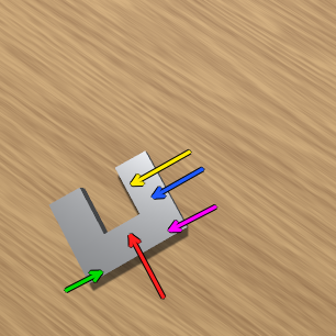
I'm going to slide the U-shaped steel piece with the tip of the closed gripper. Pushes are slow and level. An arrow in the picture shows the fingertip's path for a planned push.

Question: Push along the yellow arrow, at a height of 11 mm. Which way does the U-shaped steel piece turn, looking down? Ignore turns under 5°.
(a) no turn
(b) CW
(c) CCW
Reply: c
